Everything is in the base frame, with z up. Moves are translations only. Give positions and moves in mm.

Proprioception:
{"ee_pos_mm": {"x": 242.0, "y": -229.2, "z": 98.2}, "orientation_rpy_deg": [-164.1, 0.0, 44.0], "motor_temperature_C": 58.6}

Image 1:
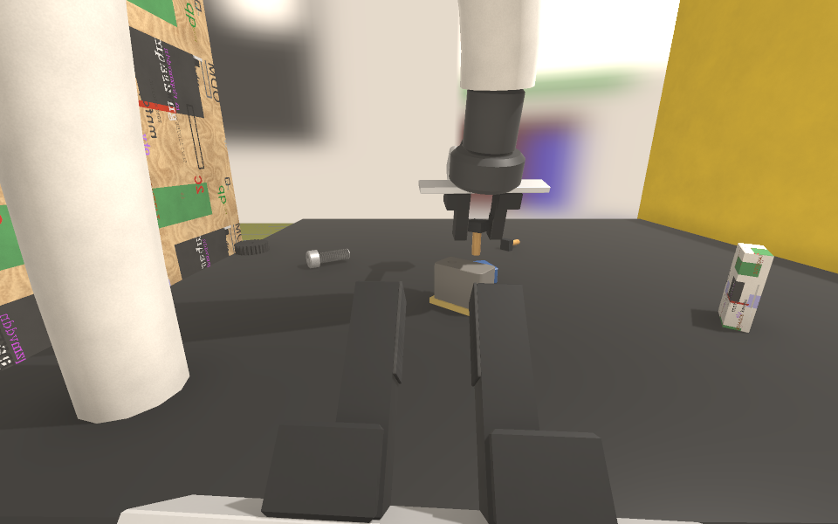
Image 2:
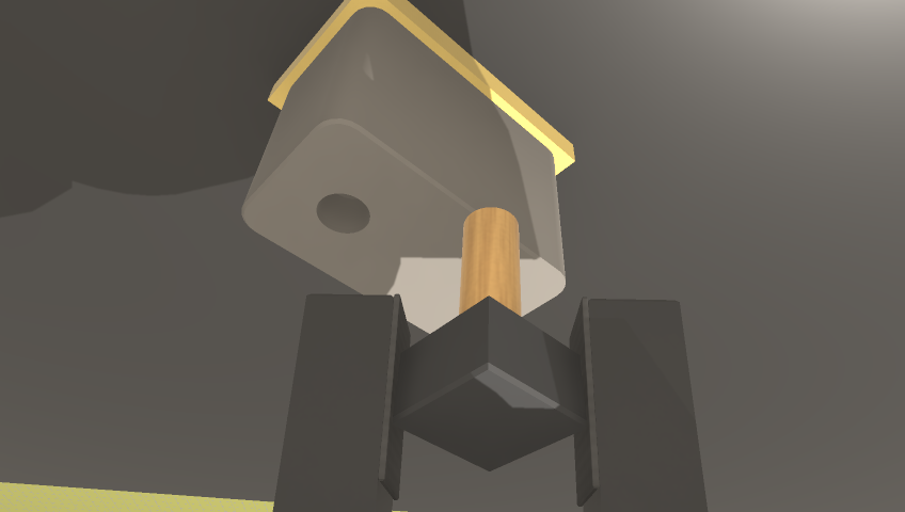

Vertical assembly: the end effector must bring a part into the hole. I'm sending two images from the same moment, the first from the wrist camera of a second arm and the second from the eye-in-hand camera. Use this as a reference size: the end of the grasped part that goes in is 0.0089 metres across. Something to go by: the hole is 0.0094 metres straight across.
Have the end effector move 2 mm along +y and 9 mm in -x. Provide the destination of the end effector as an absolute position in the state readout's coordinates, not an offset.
{"x": 233.0, "y": -227.2, "z": 98.2}

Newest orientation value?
[-164.1, 0.0, 44.0]
